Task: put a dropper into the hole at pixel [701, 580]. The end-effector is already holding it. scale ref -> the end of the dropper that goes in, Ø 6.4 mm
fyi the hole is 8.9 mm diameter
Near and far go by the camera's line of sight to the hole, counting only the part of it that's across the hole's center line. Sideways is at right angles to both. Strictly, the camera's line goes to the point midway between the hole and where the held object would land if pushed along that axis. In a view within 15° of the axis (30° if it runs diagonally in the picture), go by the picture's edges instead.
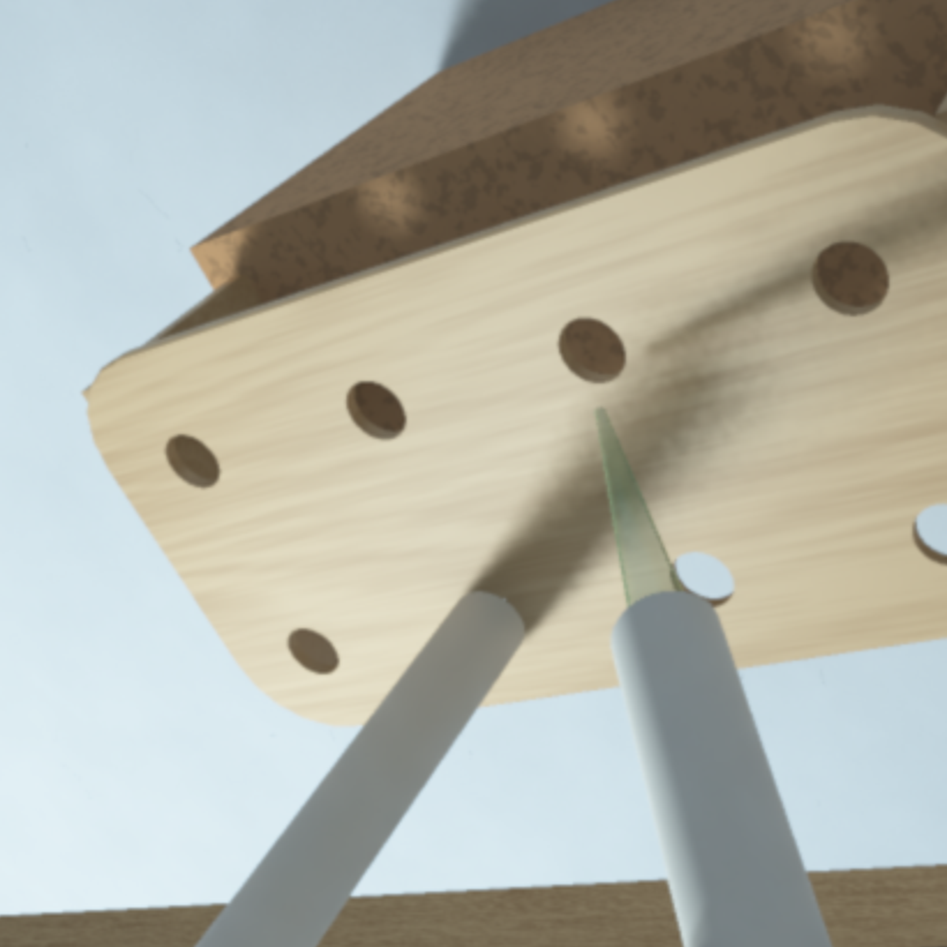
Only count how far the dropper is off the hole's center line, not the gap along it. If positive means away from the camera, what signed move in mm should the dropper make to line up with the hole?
+19.8 mm
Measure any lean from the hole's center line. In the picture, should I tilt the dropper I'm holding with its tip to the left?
No
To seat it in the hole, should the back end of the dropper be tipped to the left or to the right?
left
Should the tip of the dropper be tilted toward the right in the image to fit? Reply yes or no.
yes
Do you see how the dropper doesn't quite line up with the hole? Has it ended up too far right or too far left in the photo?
It's ended up too far left.
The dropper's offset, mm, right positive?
-22.0 mm
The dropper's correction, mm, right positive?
22.0 mm
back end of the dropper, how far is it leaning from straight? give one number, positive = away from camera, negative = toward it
-15°
